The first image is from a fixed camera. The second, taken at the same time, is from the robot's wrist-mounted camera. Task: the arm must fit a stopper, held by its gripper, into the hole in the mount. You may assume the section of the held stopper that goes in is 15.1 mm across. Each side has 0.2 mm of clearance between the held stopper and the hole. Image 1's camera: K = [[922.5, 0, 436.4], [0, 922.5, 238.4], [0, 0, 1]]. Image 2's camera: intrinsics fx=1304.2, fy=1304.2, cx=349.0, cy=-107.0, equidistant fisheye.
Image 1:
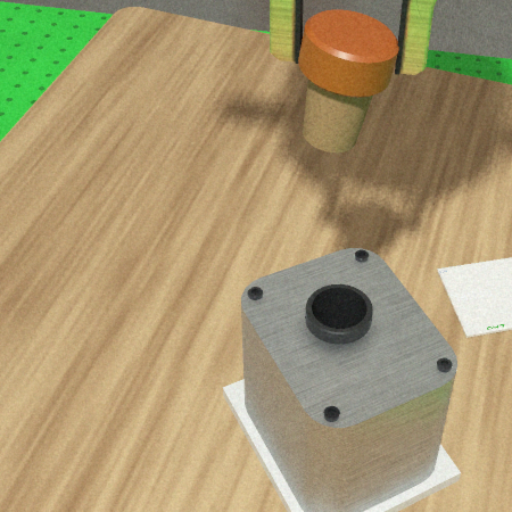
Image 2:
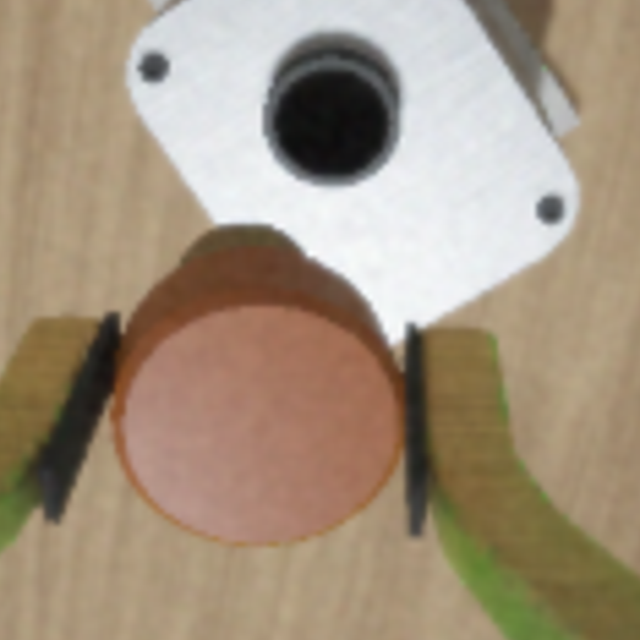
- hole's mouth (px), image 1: (339, 307)
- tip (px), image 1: (329, 136)
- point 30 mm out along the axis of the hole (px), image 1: (345, 231)
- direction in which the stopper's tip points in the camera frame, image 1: [-0.26, 0.73, 0.63]
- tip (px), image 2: (245, 287)
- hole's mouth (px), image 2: (331, 123)
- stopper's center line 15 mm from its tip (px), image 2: (252, 354)
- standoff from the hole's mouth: 58.6 mm
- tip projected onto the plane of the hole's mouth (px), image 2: (290, 106)
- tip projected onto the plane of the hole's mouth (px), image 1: (320, 299)
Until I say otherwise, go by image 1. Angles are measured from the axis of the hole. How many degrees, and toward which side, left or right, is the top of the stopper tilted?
8 degrees, right
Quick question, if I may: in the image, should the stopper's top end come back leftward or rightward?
It should come back 8° leftward.
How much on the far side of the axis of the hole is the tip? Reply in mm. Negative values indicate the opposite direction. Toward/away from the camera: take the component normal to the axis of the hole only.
2.6
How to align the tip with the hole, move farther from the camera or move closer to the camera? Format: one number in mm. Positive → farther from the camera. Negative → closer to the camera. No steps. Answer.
-2.6
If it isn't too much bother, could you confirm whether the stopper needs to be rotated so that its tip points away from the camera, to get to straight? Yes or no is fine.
Yes
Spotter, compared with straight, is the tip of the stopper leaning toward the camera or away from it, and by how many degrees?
Toward the camera, 3°
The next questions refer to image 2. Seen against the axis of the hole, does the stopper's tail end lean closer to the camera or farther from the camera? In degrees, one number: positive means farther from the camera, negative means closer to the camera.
-5
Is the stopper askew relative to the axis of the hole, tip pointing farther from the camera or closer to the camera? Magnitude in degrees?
5° farther
